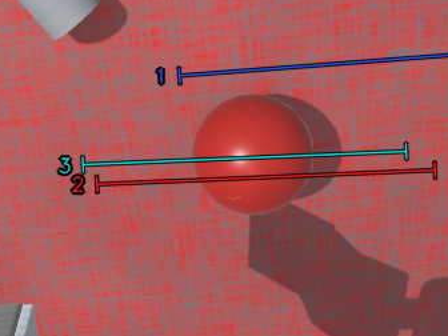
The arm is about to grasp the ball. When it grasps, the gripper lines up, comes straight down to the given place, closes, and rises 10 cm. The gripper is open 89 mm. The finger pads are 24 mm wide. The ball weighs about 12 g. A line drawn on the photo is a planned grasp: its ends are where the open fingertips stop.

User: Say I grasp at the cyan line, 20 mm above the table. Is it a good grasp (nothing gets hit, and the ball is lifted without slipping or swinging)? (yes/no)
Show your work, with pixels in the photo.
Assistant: Open fingertips: (83, 164) and (406, 151)
Way in: clear.
The fingers overlap it by 14 mm from their tips.
Width at the pads: 32 mm
Once gripped, the pads press on it about 10° from head-on.
Weight: about 12 g
Center of mass: (252, 154), 0 mm horizontally from the middle of where it's gripped
The pads can hold that.
Answer: yes
